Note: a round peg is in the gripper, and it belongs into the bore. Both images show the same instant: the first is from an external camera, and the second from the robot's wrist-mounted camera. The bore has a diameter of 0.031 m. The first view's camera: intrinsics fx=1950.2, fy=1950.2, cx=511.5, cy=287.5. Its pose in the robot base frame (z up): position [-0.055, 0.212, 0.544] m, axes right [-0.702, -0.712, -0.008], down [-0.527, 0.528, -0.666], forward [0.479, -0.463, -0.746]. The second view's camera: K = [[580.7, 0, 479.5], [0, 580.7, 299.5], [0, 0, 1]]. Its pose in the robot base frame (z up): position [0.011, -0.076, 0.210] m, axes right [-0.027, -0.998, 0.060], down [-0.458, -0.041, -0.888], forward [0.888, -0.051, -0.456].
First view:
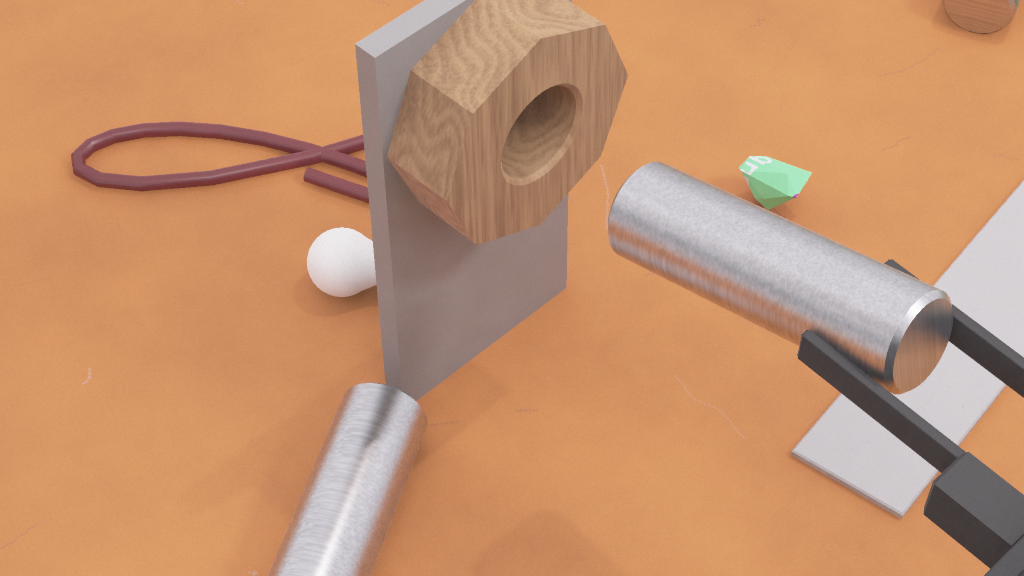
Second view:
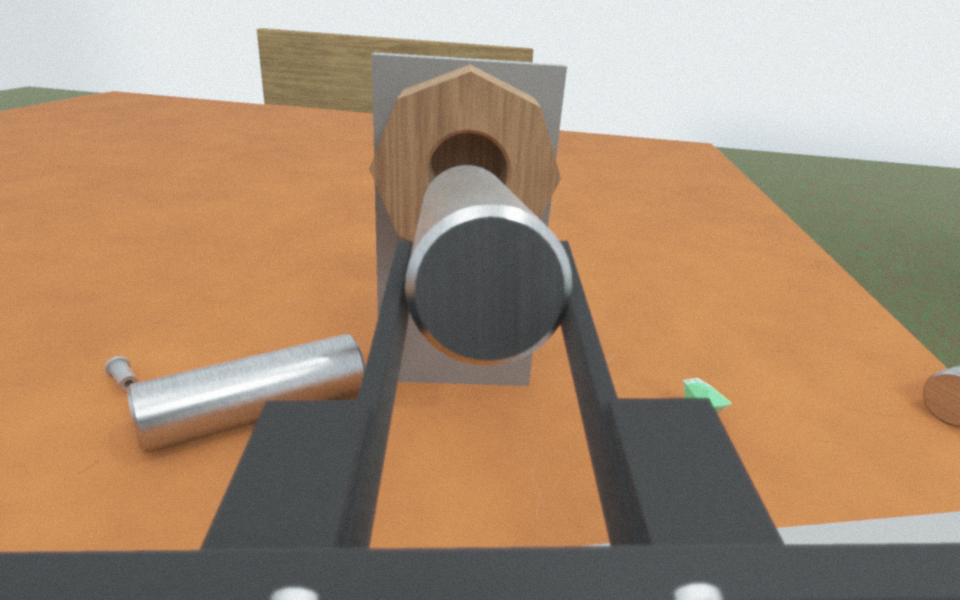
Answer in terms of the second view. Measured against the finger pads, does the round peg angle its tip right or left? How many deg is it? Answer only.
3 degrees left
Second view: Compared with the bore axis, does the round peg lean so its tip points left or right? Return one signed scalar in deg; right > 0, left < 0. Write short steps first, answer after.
Tip at (466, 209)
50 mm back along its center line: (474, 239)
If it were straight, that would be at (467, 273)
The difference has a component of 8.2 px right
At about 4.0 px/mm, that's 8.2 / 4.0 = 2.0 mm
Its back end leans asin(2.0 / 50) = 2° that way, so its tip points left
Answer: -2
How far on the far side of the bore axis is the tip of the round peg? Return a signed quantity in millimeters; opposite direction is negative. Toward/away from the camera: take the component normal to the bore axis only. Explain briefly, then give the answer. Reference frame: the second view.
The second view: tip at (466, 209), bore at (468, 174)
The first view: tip at (638, 207), bore at (542, 135)
Let g be the gap along the axis, d the offset away from the second view's camera, and s the offset to the right in the second view
s ≈ -1.0 mm
In the second view it looks 11.4 mm out along the axis: 0.26 g + 0.97 d + 0.01 s = 11.4
In the first view it looks 33.9 mm out along the axis: 0.86 g + 0.43 d + 0.27 s = 33.9
Solving: g = 39.1 mm, d = 1.3 mm
Answer: 1.3
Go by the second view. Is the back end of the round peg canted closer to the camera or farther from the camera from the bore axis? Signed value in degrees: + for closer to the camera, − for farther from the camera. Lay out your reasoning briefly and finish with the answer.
Tip at (466, 209)
50 mm back along its center line: (474, 239)
If it were straight, that would be at (467, 273)
The difference has a component of 32.8 px closer to the camera
At about 3.69 px/mm, that's 32.8 / 3.69 = 8.9 mm
Its back end leans asin(8.9 / 50) = 10° that way, so its tip points farther from the camera
Answer: 10
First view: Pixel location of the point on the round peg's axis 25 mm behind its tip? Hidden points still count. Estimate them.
(706, 240)
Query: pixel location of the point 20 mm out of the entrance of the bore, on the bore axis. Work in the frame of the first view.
(592, 169)
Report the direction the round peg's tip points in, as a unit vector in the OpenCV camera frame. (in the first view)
[-0.71, -0.38, 0.59]
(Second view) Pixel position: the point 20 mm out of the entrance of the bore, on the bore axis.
(468, 189)
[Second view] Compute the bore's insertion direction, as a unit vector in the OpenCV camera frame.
[-0.03, -0.46, 0.89]
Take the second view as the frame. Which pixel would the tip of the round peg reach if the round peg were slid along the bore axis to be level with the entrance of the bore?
(465, 177)
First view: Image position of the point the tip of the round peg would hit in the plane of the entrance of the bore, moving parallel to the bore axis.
(540, 140)
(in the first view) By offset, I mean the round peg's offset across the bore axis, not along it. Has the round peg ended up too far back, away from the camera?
Yes
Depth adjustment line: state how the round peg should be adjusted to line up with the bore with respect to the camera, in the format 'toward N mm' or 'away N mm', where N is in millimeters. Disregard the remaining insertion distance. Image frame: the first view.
toward 0.6 mm
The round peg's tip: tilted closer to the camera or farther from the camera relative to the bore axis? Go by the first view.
farther
